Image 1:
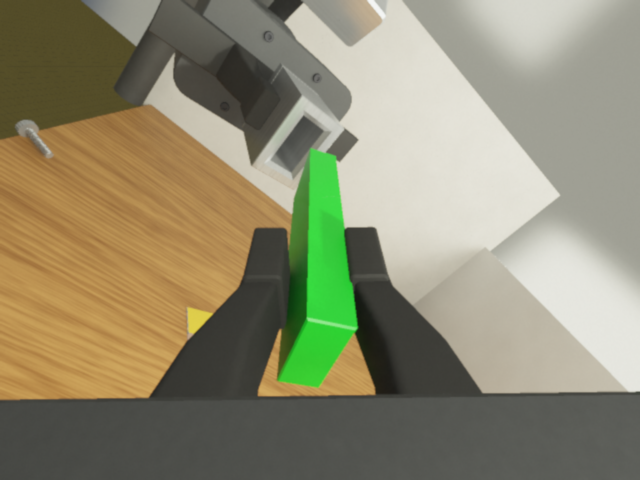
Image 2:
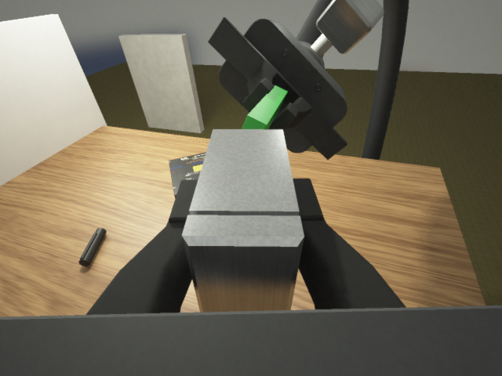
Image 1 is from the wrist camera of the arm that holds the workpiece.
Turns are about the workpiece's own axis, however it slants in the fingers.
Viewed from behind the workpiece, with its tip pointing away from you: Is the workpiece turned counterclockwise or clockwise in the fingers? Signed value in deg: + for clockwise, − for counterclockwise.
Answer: 19
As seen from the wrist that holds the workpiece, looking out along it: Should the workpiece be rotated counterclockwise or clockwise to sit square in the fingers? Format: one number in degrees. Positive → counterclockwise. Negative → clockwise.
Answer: 19
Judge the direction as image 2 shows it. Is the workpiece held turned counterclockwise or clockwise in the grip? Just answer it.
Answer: Counterclockwise
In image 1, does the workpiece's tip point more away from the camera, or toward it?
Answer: Away
